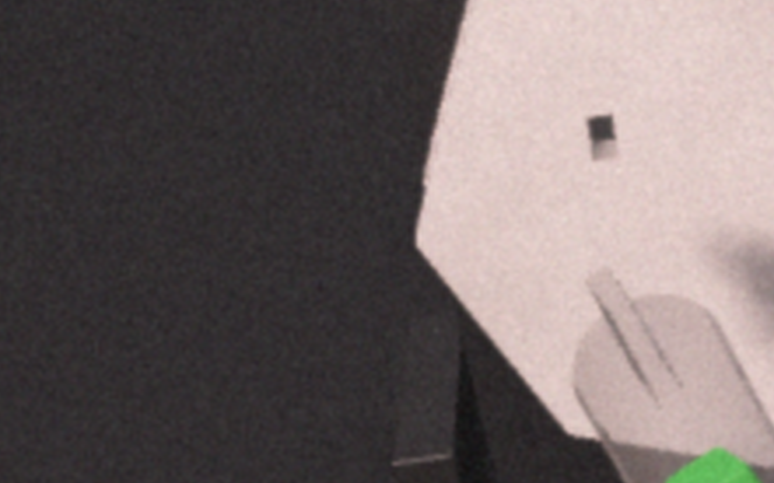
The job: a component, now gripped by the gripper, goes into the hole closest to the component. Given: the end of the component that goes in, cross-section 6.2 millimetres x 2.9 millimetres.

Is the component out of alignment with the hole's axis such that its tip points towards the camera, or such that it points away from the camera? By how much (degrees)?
3° away
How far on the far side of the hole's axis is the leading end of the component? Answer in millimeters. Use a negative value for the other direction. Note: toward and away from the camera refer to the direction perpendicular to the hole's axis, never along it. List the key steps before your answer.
Tip at [609, 290], hole at [602, 138]
Gap along the axis ≈ 36.1 mm
Pushed straight in, it lands at [601, 130]
Its miss has a component of 7.9 px towards the camera
Scale that way ≈ 6.64 px/mm
Offset = 7.9 / 6.64 = 1.2 mm
=> -1.2
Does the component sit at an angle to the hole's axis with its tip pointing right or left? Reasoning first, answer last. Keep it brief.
Tip at [609, 290]
30 mm back along its center line: [697, 448]
If it were straight, that would be at [621, 474]
The difference has a component of 77.6 px right
At about 10.6 px/mm, that's 77.6 / 10.6 = 7.3 mm
Its rear end leans asin(7.3 / 30) = 14° that way, so its tip points left
=> Left
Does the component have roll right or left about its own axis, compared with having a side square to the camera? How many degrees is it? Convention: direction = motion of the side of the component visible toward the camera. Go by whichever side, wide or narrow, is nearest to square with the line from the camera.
6° left
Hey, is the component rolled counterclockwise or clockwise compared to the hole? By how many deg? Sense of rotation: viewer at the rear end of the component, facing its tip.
23° counterclockwise
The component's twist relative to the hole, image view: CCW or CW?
CCW
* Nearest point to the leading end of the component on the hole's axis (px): [610, 298]
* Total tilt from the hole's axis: 15°
